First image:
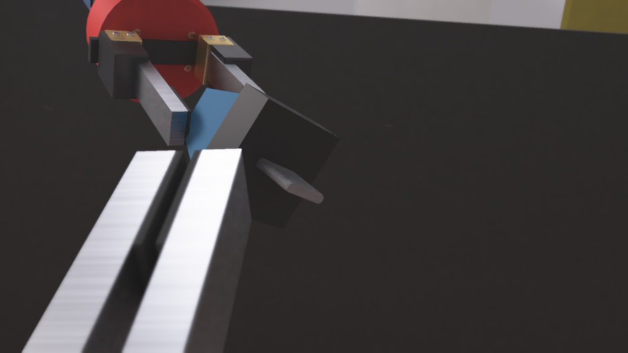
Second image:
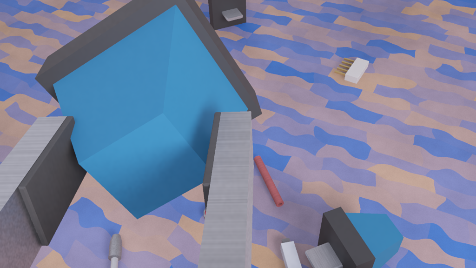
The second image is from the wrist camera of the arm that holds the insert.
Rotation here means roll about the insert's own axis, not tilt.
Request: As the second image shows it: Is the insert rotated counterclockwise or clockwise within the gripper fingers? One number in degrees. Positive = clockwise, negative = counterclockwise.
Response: -27.5
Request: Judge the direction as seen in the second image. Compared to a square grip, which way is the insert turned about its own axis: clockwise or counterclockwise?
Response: Counterclockwise
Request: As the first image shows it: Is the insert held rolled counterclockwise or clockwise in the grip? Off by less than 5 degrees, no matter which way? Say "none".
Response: Clockwise
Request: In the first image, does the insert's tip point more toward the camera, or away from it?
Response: Toward
